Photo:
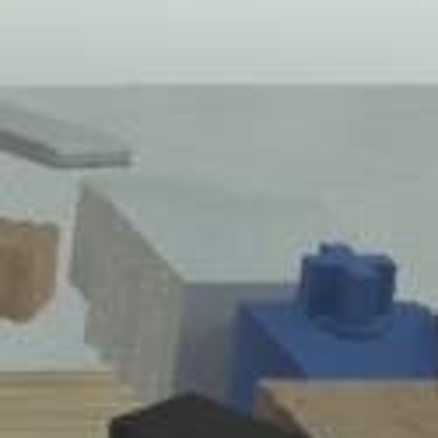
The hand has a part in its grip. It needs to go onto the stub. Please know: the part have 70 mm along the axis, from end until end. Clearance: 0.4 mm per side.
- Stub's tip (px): (97, 158)
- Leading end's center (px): (163, 229)
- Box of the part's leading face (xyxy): [65, 175, 261, 283]
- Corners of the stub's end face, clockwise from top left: (63, 154), (132, 151), (131, 161), (62, 165)
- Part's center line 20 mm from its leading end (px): (239, 309)
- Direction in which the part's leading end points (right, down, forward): [-0.18, -0.30, 0.94]
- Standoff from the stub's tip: 11.6 mm
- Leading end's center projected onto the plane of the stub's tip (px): (92, 204)
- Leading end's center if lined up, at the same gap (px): (169, 182)
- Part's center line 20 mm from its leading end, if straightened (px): (295, 277)
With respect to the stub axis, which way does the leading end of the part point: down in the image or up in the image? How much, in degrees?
13° up
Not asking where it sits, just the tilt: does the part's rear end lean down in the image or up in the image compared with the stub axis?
Down
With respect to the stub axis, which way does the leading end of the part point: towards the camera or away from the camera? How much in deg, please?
12° away
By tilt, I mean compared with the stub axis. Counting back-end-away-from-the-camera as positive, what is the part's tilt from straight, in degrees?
-12 degrees
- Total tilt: 18°
